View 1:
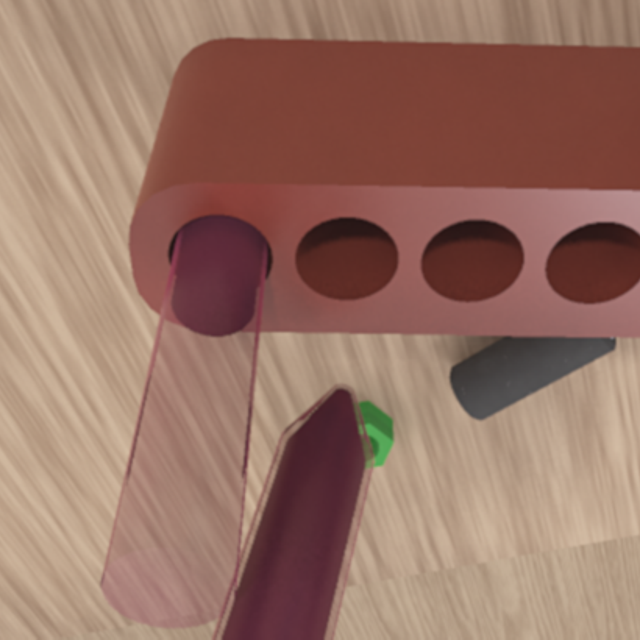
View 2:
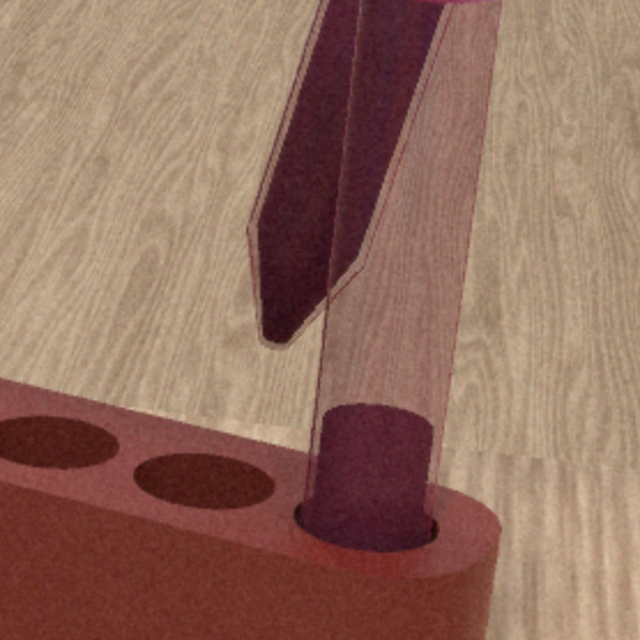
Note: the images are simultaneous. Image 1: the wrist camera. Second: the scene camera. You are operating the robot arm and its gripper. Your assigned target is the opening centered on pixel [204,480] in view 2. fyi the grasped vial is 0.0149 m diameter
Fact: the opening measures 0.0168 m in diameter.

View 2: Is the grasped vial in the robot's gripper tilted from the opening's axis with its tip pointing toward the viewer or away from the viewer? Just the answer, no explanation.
Away

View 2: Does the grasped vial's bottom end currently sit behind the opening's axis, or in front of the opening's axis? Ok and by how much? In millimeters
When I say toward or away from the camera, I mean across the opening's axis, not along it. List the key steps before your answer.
View 2: tip at [272, 343], opening at [204, 480]
View 1: tip at [343, 391], opening at [347, 260]
Let g be the gap along the axis, d the offset away from view 2's camera, and s the offset to the right in view 2
s ≈ 6.5 mm
In view 2 it looks 17.3 mm out along the axis: 0.92 g + 0.38 d = 17.3
In view 1 it looks 21.4 mm out along the axis: 0.6 g + 0.76 d + 0.25 s = 21.4
Solving: g = 12.0 mm, d = 16.6 mm
Final answer: 16.6 mm behind

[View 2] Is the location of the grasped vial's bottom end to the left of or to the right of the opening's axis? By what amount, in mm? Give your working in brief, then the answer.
Tip at [272, 343], opening at [204, 480]
Gap along the axis ≈ 11.9 mm
Pushed straight in, it lands at [263, 434]
Its miss has a component of 53.8 px to the right
Scale that way ≈ 8.32 px/mm
Offset = 53.8 / 8.32 = 6.5 mm
Final answer: 6.5 mm right
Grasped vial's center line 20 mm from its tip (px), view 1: [316, 486]
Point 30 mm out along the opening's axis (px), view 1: [349, 390]
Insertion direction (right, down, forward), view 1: [-0.01, -0.60, 0.80]
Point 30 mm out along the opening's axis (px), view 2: [228, 236]
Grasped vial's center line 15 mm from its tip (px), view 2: [310, 232]
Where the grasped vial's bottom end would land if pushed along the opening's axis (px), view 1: [343, 343]

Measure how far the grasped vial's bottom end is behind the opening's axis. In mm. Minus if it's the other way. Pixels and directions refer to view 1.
17.8

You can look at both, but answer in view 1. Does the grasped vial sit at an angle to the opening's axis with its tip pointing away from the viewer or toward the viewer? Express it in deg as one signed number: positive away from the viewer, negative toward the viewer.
0

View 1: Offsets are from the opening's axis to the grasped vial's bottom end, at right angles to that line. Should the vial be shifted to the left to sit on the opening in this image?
No

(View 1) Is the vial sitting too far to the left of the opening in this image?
Yes
